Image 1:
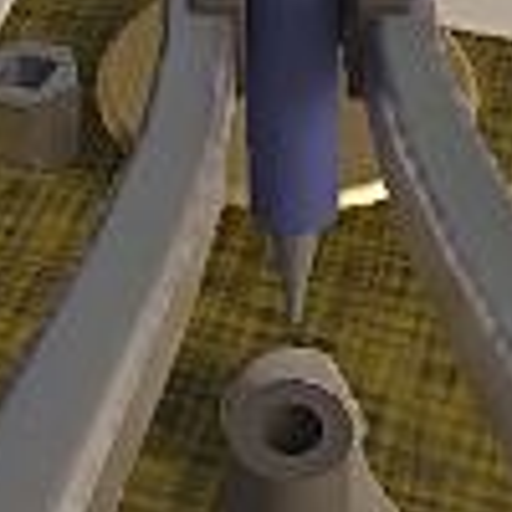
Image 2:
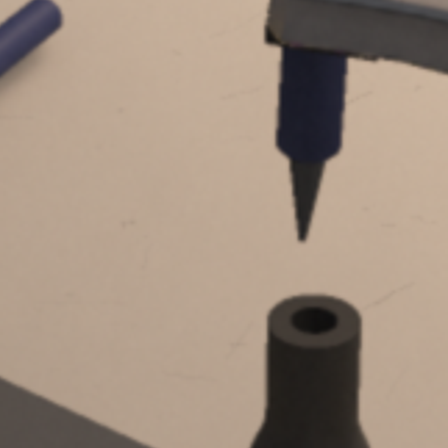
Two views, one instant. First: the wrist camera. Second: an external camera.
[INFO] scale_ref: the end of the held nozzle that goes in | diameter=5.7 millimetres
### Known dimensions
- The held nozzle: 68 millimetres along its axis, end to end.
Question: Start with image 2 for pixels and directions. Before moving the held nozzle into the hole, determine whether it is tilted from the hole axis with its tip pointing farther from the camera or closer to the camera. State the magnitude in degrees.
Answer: Farther, 2°
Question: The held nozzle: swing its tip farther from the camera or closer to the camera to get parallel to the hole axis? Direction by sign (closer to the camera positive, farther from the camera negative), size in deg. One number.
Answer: 2
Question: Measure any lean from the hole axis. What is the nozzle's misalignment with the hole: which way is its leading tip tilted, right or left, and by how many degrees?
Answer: Left, 2 degrees
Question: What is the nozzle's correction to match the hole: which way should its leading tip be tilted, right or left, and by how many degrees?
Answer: Right, 2 degrees
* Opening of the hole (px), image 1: [290, 428]
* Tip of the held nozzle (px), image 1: [293, 319]
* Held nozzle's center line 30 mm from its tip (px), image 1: [293, 90]
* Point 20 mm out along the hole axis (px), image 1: [295, 284]
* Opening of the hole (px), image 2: [314, 320]
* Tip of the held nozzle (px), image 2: [302, 240]
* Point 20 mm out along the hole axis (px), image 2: [317, 200]
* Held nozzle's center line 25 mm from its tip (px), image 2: [312, 88]
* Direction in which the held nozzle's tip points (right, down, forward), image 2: [-0.05, 0.83, 0.55]
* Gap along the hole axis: 13 mm
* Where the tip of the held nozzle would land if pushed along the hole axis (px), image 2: [300, 319]
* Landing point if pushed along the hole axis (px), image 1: [290, 413]
